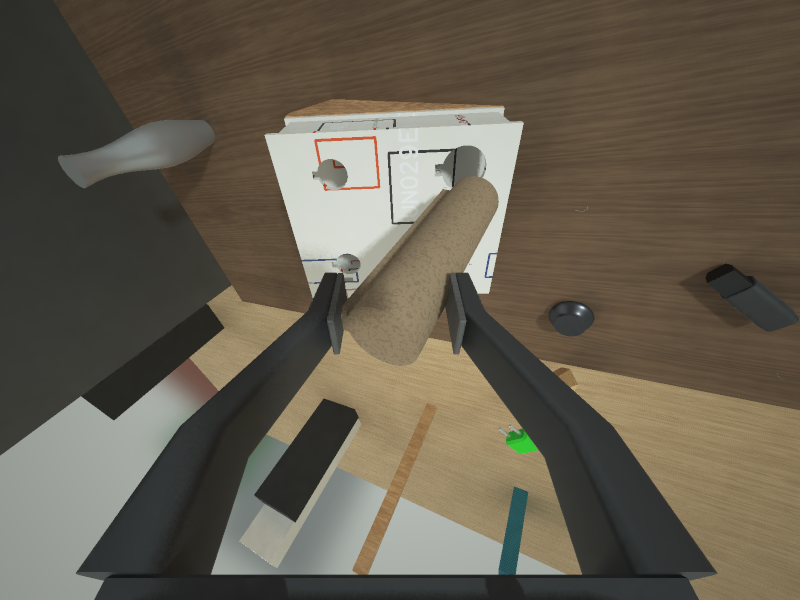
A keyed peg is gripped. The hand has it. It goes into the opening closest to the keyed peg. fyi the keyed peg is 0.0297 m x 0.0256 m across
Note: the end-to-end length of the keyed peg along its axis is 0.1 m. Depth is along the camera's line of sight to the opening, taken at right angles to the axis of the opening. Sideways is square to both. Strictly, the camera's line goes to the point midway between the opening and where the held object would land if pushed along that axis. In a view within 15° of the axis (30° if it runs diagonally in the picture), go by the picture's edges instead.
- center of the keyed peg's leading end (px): [473, 201]
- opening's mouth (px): [463, 169]
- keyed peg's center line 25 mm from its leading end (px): [457, 224]
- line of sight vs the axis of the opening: 21°
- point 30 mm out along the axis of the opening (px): [473, 189]
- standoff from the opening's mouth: 34.1 mm
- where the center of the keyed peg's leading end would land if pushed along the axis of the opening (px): [462, 177]
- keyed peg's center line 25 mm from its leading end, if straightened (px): [483, 224]
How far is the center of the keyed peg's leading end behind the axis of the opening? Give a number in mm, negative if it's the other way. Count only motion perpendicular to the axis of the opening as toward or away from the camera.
3.9
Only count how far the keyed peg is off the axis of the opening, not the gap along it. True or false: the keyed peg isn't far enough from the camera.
False
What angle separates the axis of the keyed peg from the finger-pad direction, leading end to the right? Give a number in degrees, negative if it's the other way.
26
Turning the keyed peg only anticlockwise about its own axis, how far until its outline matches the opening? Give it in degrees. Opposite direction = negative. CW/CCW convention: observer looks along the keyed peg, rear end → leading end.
2
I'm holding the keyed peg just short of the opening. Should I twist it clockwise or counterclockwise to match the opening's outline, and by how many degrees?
Counterclockwise, 2 degrees.
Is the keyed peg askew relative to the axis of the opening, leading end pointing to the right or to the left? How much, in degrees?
24° right
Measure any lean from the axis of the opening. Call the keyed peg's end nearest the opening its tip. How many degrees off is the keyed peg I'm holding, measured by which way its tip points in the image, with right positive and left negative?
24°
